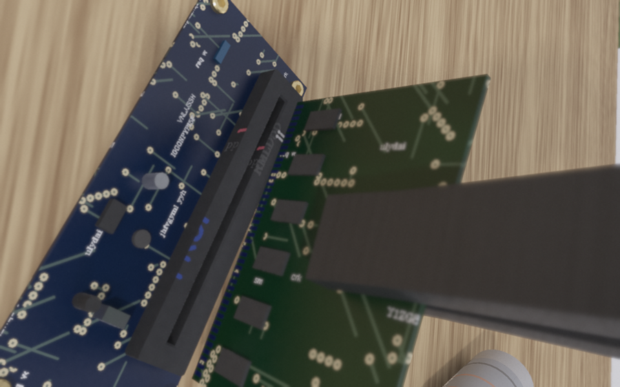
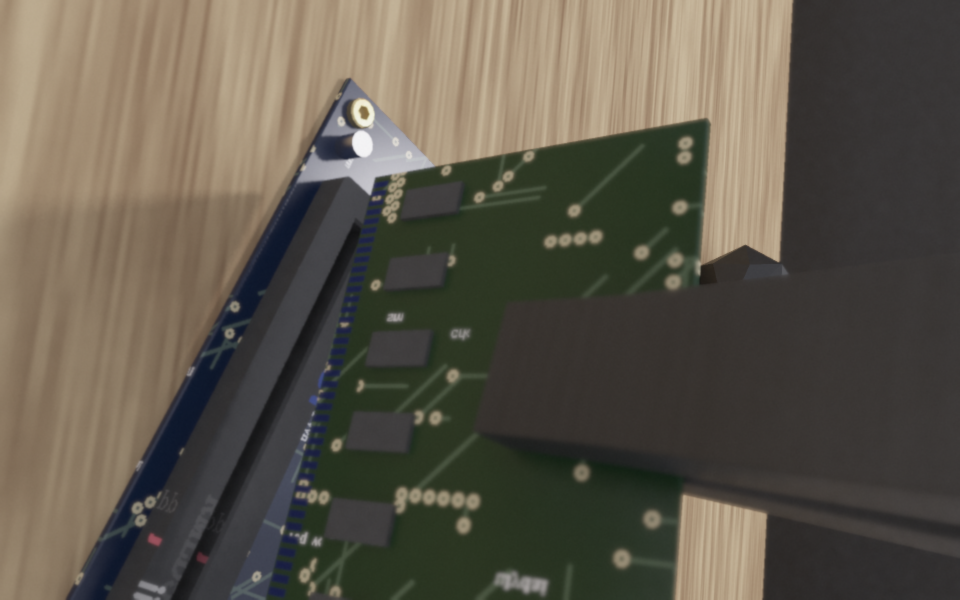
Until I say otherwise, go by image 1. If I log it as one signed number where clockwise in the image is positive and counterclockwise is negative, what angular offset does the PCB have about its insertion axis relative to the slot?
-8°

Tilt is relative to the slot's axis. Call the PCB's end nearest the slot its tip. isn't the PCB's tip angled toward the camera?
no

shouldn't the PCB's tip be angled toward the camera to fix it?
yes

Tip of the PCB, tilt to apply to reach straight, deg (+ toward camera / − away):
8°

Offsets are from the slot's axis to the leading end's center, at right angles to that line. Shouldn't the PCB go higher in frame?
Yes

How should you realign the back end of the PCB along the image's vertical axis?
Tilt it up

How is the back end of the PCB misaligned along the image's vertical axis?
Tilted down

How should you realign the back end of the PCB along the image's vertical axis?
Tilt it up

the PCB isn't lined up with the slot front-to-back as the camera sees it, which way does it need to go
back, away from the camera

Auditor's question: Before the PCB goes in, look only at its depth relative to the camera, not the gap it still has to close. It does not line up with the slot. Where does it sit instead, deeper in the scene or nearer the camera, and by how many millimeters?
Nearer the camera, 3.3 mm

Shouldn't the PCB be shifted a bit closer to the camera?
No
